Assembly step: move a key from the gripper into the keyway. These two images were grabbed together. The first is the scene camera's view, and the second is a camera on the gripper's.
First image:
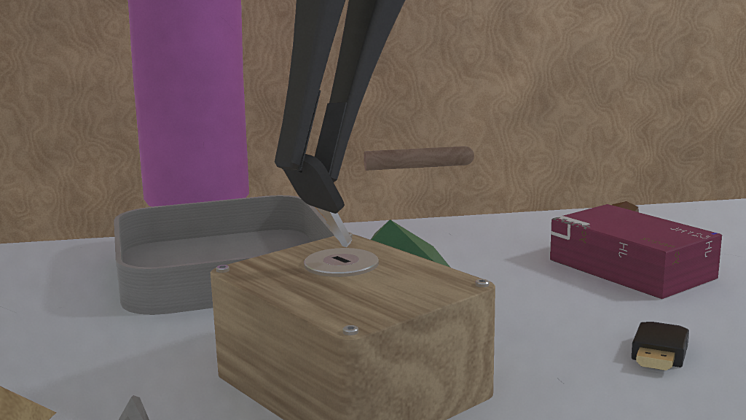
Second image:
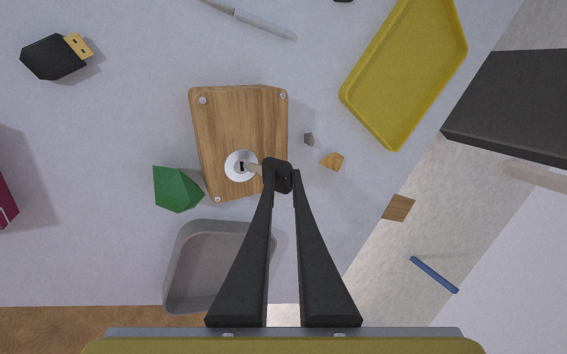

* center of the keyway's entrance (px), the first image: [341, 259]
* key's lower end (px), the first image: [346, 244]
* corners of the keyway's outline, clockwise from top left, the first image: [331, 257], [337, 256], [351, 261], [345, 263]
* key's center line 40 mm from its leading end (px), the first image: [303, 168]
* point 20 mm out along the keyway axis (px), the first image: [339, 212]
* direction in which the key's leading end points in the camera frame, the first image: [0.39, 0.74, 0.54]
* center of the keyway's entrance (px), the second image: [242, 166]
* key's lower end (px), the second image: [244, 165]
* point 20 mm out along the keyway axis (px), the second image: [249, 175]
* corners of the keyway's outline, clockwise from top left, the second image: [239, 161], [243, 161], [244, 170], [240, 171]
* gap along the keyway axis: 7 mm
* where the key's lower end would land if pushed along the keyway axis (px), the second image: [241, 162]
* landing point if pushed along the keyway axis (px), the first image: [346, 261]
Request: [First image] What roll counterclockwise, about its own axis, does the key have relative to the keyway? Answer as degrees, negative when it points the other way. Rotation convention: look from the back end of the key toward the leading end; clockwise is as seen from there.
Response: 0
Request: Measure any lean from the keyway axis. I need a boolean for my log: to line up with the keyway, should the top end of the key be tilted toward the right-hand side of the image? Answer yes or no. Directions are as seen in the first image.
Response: yes
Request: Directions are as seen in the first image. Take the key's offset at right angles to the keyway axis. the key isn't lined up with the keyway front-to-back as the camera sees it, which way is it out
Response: forward, toward the camera
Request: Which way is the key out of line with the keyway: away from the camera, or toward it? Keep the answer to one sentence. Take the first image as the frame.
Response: It is out of line toward the camera.
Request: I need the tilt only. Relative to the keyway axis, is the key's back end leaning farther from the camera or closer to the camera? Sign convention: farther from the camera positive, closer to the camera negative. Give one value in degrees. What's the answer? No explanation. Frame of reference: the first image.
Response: -19
